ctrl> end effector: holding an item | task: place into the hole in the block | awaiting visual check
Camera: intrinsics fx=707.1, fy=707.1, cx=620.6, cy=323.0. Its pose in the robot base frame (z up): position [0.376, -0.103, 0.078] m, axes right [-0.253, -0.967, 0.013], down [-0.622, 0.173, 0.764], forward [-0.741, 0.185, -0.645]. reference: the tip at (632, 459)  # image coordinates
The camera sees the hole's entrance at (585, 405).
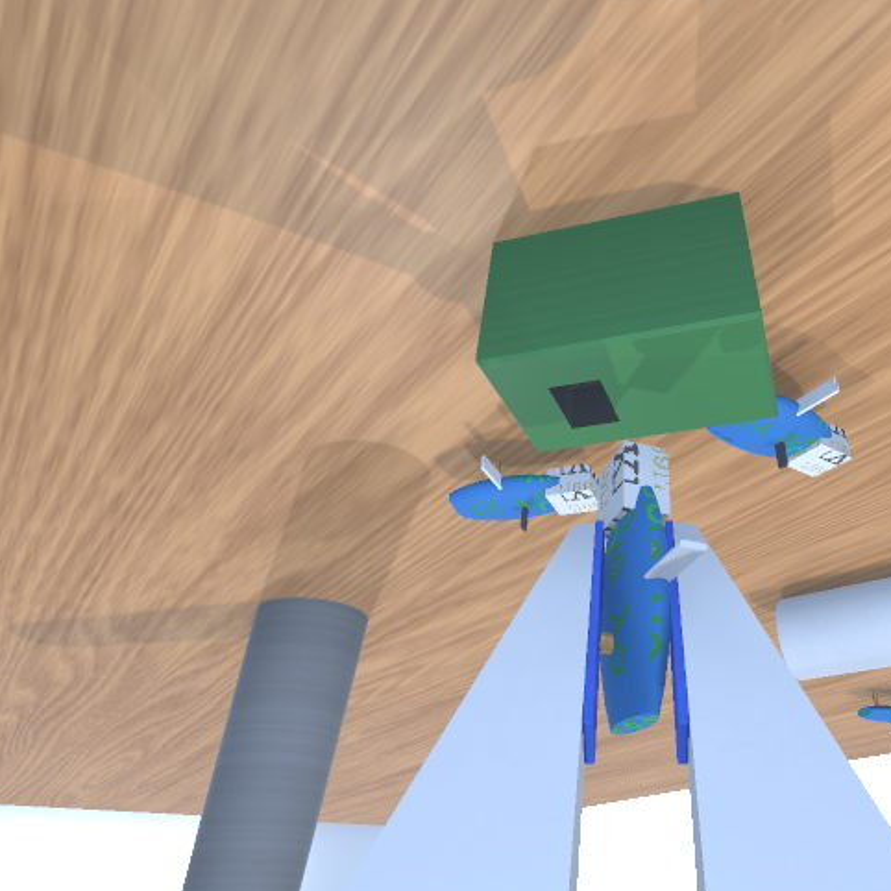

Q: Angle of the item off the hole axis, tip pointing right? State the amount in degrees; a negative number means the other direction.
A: +1
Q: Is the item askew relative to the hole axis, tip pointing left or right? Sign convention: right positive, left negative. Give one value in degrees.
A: +1
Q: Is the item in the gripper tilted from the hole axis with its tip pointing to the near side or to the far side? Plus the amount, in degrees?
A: far side, 1°
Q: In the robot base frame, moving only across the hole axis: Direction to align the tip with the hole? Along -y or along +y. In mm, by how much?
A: +y, 6 mm
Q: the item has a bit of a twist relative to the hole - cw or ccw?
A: cw
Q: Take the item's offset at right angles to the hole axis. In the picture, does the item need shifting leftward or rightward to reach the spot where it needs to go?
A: It needs shifting leftward.
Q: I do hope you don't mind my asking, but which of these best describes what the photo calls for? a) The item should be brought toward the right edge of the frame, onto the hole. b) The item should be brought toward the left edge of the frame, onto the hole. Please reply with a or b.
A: b
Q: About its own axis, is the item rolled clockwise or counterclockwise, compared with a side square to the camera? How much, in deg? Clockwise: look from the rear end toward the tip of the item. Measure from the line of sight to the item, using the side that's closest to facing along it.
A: clockwise, 22°
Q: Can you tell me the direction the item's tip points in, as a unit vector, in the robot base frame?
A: [-0.01, -0.01, -1.00]
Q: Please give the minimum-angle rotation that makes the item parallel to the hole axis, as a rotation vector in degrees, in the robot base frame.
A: [1, -1, 0]
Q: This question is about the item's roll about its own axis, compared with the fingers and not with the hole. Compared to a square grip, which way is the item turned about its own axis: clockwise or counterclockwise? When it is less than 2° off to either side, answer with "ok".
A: clockwise
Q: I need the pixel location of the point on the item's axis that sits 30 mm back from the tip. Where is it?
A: (633, 717)
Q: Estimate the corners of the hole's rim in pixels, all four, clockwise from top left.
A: (547, 388), (599, 379), (620, 421), (572, 428)
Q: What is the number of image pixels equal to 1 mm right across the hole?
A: 7.2
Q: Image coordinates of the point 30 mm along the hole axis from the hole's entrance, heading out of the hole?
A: (580, 630)
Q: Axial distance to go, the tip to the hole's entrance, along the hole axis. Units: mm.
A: 9 mm
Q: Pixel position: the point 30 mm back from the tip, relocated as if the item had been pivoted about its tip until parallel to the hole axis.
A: (638, 718)
